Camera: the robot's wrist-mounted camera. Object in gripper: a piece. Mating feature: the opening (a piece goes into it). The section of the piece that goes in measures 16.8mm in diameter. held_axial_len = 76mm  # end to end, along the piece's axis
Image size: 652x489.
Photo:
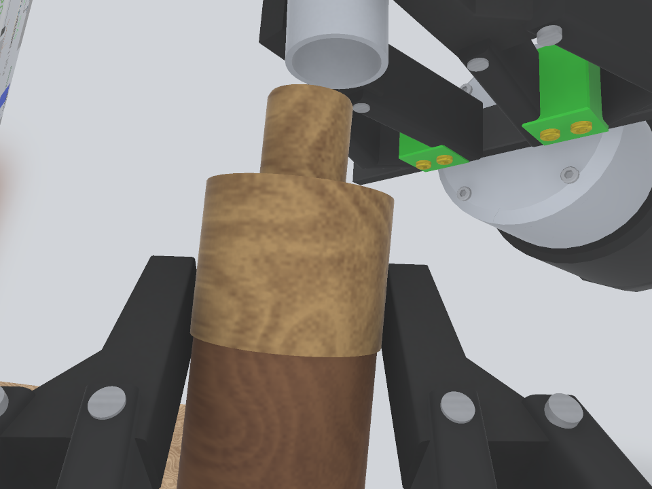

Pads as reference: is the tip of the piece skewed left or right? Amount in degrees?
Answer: right, 4°

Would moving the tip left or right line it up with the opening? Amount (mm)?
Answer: right, 4.9 mm

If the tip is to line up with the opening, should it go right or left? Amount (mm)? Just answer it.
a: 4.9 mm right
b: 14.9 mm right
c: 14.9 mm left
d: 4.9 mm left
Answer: a

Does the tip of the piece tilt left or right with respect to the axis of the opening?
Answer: right

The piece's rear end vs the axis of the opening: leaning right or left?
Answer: left

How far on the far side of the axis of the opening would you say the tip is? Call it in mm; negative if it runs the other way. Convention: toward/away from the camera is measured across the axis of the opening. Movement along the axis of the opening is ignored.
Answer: -0.2

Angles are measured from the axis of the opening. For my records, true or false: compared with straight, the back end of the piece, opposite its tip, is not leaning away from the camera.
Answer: False

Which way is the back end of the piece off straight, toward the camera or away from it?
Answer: Away from the camera, by 6°.
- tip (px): (310, 100)
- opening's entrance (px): (336, 64)
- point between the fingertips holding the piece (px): (291, 288)
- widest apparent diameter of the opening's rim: 89 px
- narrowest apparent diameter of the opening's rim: 48 px
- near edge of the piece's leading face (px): (309, 84)
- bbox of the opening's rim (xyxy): [292, 38, 381, 86]

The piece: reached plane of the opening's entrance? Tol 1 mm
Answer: no
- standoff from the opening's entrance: 7.9 mm
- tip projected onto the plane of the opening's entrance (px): (311, 62)
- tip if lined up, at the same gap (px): (335, 101)
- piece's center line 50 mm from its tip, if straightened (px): (301, 361)
